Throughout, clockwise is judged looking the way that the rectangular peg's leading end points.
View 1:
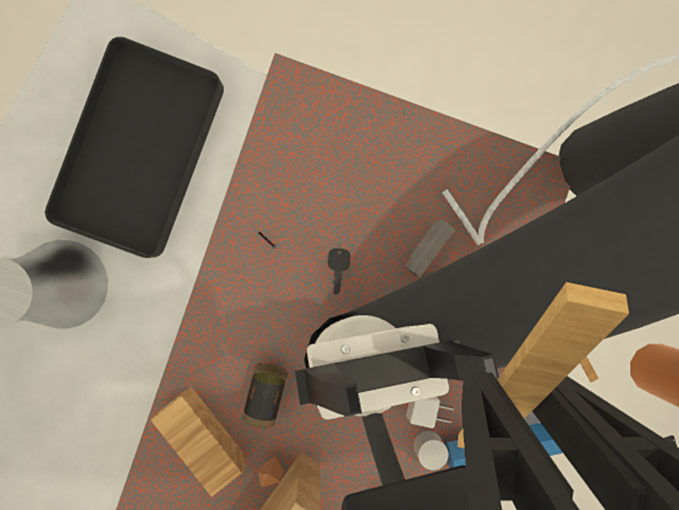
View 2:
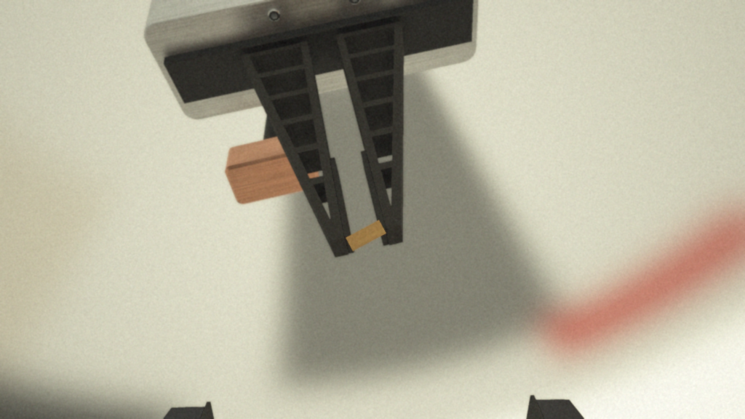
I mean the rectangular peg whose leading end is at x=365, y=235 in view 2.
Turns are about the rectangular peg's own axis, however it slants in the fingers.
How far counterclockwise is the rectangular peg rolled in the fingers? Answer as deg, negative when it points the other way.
-16
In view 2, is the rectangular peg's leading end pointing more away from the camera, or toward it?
Toward
